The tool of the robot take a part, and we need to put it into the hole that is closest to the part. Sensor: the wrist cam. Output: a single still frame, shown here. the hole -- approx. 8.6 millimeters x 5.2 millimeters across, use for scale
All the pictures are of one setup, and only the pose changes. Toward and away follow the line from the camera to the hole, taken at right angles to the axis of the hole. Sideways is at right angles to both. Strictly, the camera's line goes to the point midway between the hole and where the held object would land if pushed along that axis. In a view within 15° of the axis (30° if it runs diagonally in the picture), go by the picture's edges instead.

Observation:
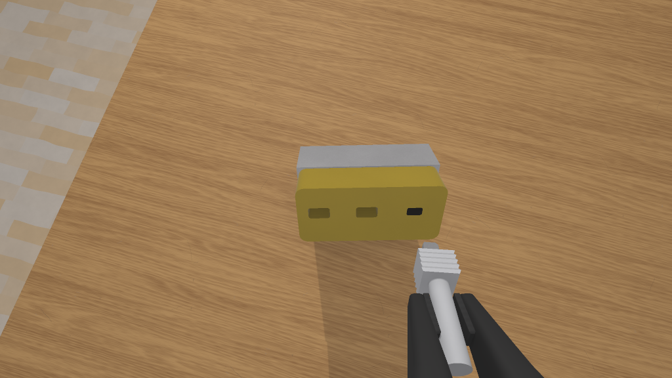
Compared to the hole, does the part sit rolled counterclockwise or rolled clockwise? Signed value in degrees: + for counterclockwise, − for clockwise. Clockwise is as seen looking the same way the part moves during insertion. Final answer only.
-1

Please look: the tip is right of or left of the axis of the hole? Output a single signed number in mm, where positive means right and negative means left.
1.6

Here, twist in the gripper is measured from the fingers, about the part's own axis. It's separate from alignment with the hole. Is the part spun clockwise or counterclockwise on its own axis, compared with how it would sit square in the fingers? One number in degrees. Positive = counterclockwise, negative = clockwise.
0

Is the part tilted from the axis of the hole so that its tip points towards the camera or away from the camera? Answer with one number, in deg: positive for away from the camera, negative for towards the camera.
2

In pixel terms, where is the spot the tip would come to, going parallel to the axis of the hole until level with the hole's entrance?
[418, 214]

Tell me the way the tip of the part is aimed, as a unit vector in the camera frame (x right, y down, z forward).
[0.09, -0.57, 0.82]

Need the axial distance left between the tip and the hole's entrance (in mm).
23.9

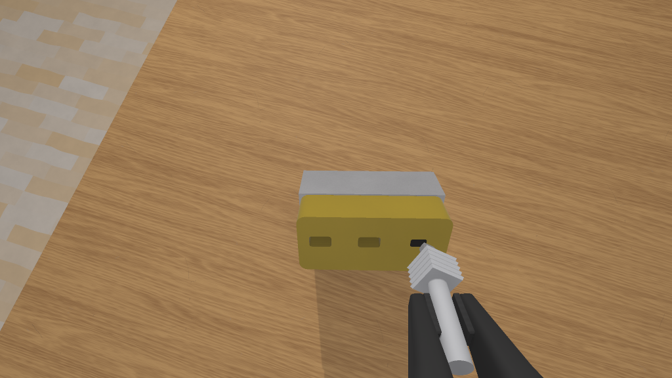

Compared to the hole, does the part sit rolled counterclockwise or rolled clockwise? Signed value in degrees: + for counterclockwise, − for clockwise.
-26

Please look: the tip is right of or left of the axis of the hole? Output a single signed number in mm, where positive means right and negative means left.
3.7

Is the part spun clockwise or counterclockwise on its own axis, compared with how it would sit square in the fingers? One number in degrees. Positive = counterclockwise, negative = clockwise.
-26

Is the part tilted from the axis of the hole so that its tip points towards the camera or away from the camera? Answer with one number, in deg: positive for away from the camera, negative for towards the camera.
1

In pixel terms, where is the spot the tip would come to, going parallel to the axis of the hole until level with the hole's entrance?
[422, 233]

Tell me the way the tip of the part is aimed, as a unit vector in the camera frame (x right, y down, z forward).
[0.07, -0.53, 0.85]

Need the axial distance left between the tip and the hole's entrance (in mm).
10.5

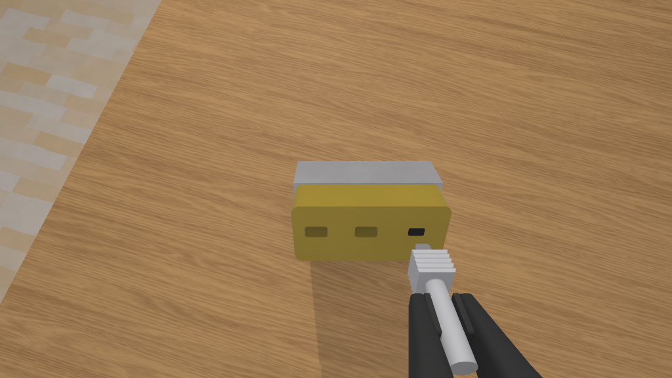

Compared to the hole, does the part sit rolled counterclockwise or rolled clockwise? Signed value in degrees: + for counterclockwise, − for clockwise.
0

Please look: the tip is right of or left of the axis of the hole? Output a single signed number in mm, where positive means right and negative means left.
0.0

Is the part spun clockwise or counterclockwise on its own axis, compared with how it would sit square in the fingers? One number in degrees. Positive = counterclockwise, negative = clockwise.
0

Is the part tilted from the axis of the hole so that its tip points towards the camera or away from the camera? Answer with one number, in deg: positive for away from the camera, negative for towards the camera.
0

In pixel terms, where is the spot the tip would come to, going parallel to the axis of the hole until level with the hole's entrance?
[416, 232]

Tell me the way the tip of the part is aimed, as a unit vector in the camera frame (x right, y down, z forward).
[0.00, -0.54, 0.84]

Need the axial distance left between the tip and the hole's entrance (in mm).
11.0

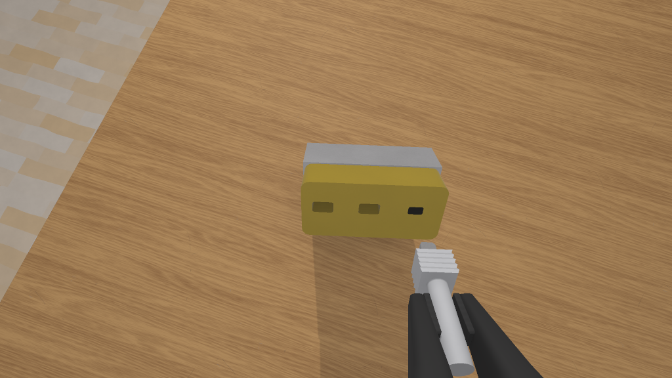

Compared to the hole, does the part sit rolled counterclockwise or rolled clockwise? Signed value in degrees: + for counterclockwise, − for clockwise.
2

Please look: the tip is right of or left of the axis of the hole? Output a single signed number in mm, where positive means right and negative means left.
-0.1

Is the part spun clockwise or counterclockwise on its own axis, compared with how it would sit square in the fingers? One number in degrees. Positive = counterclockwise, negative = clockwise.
0

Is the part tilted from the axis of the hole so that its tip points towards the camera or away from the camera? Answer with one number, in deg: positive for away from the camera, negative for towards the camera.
0

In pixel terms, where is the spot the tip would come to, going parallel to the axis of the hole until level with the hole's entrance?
[415, 211]

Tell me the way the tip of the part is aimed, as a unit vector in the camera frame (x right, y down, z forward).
[0.06, -0.56, 0.82]

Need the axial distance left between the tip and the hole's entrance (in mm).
28.2

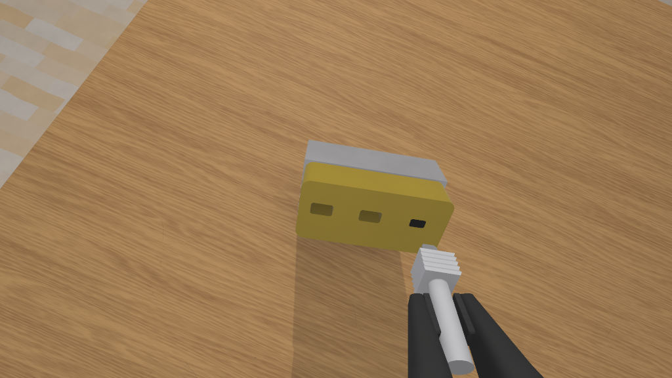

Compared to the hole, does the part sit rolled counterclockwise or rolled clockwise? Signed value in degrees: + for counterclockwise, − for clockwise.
2

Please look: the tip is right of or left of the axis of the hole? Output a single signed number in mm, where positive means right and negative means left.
1.1

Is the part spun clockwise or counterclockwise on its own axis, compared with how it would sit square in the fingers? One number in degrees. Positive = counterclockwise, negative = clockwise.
-8

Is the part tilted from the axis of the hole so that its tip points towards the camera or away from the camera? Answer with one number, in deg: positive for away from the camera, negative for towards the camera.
2

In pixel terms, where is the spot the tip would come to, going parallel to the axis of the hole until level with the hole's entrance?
[419, 224]

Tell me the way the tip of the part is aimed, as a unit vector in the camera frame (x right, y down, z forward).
[0.08, -0.52, 0.85]

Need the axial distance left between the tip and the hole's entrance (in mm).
18.0

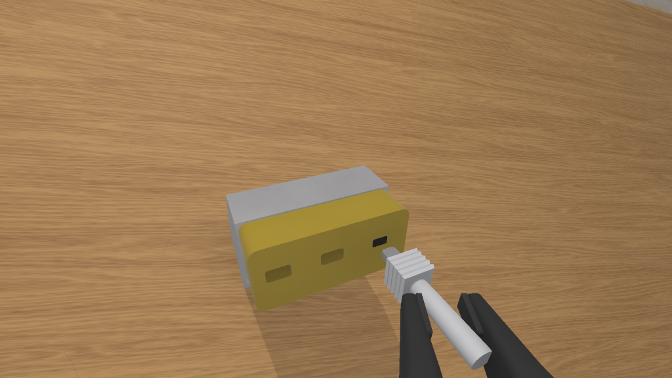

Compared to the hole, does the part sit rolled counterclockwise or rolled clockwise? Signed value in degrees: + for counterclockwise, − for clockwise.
0

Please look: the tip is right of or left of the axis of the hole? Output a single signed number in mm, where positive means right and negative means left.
-0.3

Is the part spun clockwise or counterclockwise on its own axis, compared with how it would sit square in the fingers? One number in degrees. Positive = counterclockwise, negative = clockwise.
0

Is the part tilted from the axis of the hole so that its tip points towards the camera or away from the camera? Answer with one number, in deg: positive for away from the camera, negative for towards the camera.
0

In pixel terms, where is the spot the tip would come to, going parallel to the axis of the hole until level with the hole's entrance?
[379, 241]

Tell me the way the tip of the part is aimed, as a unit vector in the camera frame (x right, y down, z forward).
[-0.41, -0.48, 0.77]

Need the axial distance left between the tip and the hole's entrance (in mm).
7.0

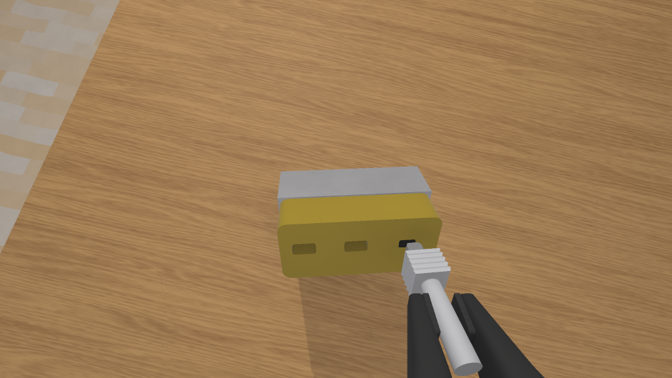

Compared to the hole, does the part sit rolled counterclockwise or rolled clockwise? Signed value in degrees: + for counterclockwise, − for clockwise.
0

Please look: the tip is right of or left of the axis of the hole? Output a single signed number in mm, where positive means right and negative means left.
2.3

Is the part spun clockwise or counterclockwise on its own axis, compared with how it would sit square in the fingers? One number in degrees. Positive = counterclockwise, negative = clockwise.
0

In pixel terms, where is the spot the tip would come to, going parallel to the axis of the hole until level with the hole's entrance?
[409, 238]

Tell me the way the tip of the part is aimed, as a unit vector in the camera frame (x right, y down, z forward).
[-0.11, -0.56, 0.82]

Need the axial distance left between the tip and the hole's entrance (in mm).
4.9

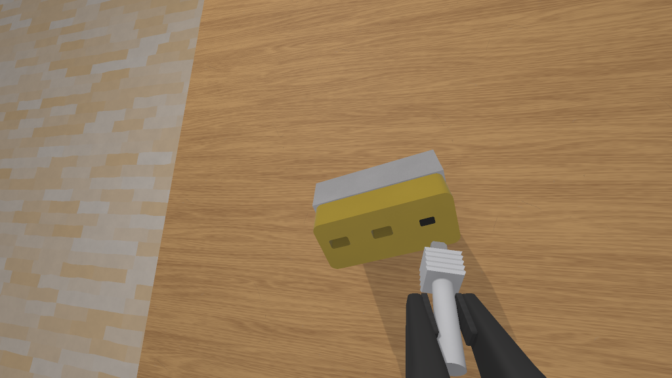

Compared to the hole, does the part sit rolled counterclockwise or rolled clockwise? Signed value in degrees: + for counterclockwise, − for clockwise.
-20

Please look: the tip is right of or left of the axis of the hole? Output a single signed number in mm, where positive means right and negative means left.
1.5

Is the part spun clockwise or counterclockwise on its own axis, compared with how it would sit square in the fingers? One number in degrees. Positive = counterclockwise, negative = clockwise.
0

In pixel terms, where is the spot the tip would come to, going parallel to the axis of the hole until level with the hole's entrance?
[427, 213]

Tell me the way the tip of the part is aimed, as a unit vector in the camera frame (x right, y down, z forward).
[0.19, -0.58, 0.80]

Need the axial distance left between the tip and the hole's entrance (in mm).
25.3
